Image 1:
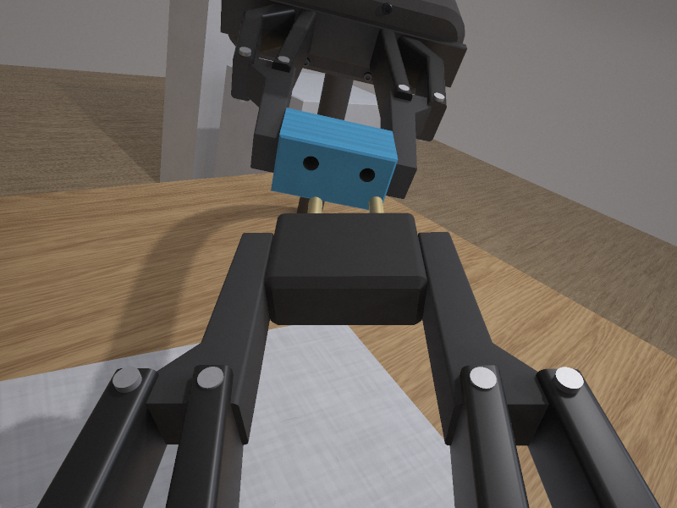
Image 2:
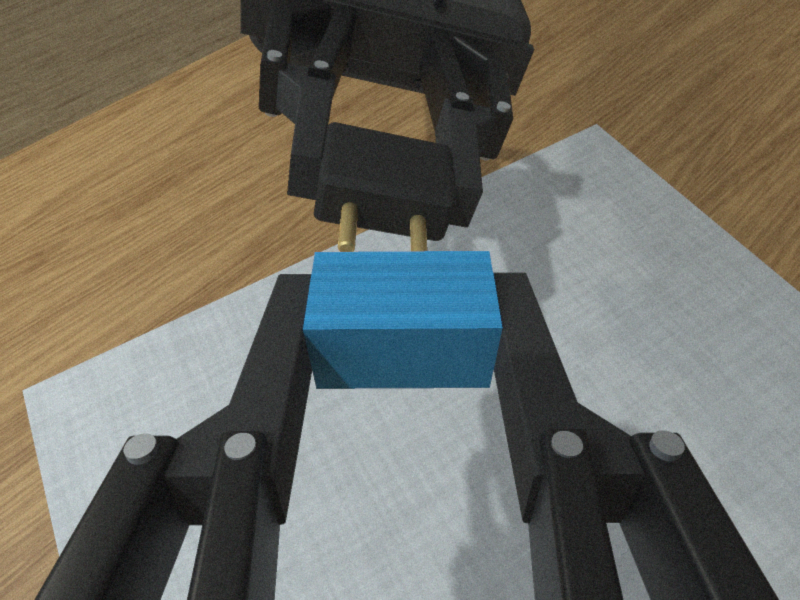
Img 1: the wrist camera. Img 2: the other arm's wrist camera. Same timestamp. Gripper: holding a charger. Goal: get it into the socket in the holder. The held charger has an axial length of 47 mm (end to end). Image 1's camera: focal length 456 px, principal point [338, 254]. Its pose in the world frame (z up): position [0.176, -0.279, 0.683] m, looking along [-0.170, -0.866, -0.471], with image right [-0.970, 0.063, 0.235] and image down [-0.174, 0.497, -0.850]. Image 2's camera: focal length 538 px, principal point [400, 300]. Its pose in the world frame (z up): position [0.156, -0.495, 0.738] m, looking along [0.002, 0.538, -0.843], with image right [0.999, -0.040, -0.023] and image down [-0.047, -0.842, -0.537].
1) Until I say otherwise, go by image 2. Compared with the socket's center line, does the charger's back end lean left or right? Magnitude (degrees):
0°
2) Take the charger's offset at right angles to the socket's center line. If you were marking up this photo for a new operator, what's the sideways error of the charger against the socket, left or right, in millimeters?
Left, 3.1 mm
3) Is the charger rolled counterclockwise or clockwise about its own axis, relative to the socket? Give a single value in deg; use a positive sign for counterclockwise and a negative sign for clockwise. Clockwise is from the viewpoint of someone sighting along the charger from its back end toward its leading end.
+13
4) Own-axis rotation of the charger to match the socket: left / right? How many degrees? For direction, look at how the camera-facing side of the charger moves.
left, 13°
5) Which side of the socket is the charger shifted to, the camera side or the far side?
The far side, 4.9 mm.
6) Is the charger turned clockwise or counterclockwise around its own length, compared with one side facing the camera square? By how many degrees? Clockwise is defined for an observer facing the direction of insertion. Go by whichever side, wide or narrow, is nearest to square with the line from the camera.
counterclockwise, 11°
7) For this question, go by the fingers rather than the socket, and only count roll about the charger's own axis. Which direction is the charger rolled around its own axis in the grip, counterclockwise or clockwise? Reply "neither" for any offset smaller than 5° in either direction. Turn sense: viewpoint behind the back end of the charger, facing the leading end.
neither
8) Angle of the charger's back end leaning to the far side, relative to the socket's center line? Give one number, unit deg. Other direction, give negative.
0
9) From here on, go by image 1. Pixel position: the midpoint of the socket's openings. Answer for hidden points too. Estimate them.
[339, 169]
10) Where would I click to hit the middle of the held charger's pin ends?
[345, 201]
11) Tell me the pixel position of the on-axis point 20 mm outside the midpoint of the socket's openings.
[338, 202]
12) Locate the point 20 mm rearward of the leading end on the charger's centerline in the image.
[345, 239]
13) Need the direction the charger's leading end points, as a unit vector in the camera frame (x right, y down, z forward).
[0.01, -0.63, 0.78]
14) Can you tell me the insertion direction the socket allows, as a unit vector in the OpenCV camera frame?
[0.01, -0.63, 0.78]
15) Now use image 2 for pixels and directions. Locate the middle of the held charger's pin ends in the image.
[383, 255]
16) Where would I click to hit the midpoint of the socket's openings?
[395, 272]
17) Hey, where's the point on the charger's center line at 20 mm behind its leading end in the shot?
[384, 206]
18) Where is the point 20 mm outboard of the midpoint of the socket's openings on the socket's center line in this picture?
[395, 218]
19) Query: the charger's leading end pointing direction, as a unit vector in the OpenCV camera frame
[0.00, 0.74, -0.67]
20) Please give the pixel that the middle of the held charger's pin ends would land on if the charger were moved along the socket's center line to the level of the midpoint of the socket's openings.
[382, 287]
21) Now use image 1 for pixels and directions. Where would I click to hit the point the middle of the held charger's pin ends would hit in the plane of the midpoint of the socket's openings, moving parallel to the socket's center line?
[345, 183]
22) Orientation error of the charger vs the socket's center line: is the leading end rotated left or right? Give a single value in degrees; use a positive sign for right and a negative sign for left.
0
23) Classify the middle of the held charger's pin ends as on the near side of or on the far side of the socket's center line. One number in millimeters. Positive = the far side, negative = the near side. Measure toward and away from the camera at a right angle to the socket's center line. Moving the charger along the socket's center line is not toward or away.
+5.4
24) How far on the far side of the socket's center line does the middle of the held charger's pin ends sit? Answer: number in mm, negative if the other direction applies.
+5.4
